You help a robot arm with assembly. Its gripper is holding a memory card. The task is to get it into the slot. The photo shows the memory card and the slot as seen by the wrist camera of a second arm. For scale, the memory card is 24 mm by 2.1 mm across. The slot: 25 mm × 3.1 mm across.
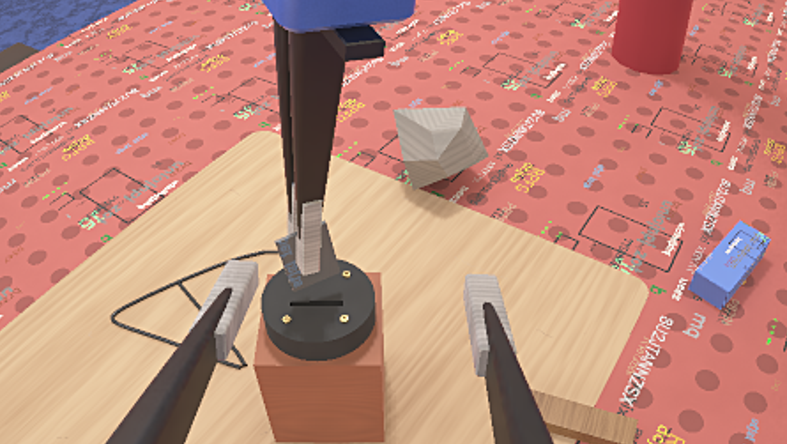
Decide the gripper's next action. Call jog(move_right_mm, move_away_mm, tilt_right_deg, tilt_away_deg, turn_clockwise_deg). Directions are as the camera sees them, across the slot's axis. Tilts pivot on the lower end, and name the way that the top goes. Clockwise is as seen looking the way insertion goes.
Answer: jog(-1.3, -6.2, 7, -1, 24)
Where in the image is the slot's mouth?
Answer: x=316, y=303
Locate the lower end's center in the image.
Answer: x=316, y=281
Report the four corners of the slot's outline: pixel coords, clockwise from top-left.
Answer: x=290, y=301, x=343, y=300, x=343, y=305, x=290, y=306
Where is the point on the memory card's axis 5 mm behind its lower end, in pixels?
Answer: x=314, y=274
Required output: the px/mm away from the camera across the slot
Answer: 1.6
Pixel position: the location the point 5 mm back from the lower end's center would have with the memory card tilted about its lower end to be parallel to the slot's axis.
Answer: x=315, y=273
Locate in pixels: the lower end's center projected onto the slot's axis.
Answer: x=314, y=291
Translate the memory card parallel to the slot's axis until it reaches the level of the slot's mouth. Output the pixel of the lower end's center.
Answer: x=318, y=293
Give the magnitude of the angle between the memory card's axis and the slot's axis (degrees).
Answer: 7°
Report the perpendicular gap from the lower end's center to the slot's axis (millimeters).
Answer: 6 mm
